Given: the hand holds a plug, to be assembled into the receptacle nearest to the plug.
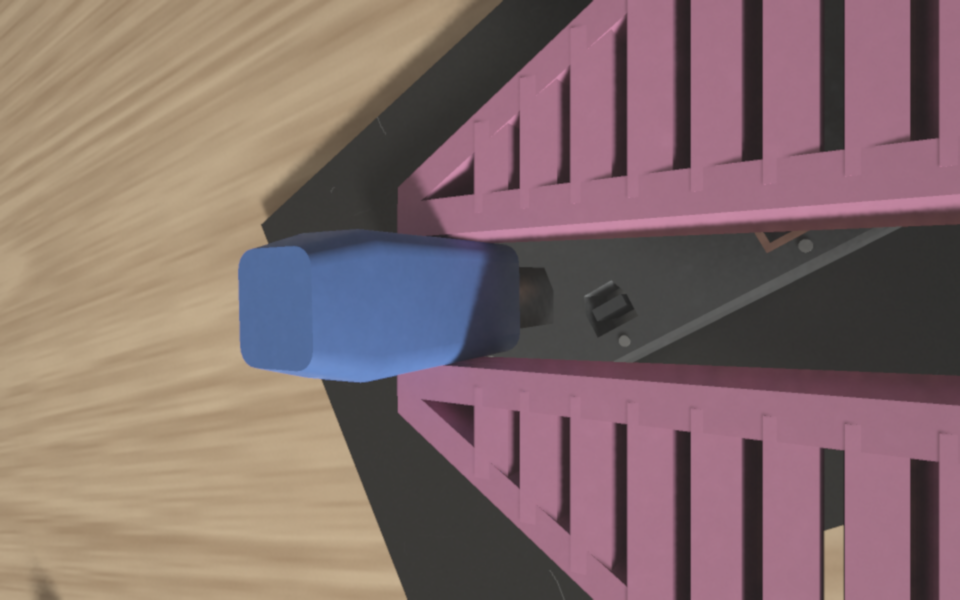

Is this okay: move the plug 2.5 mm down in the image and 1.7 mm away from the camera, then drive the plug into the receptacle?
Not yet. Turn the plug 28.6° counterclockwise, as seen from its tail end. Then make that move, and guide it straight in.
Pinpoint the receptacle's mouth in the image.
(607, 307)
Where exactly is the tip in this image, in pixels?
(526, 295)
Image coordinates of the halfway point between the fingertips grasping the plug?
(424, 299)
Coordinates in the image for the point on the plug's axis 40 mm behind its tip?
(302, 307)
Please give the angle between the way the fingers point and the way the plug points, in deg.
90.2°
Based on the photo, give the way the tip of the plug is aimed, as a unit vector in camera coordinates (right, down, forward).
[0.50, -0.03, 0.86]
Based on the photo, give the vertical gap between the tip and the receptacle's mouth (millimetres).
34.9 mm
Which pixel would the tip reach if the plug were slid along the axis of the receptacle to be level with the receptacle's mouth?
(615, 293)
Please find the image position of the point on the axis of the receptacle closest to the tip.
(516, 315)
